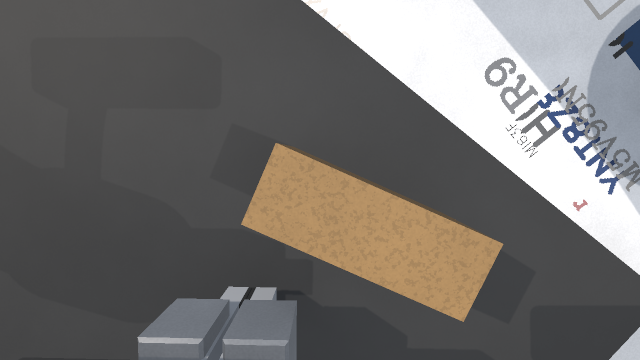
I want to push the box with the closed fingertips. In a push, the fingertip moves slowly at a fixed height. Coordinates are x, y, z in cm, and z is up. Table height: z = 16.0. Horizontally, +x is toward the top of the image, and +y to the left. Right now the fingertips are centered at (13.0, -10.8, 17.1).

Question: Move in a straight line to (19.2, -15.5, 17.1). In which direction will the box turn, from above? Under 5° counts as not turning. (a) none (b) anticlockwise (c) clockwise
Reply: c

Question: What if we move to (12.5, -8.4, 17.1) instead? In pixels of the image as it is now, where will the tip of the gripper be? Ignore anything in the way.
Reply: (199, 321)

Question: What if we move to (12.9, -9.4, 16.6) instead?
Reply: (223, 308)

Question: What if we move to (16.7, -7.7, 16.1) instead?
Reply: (189, 222)
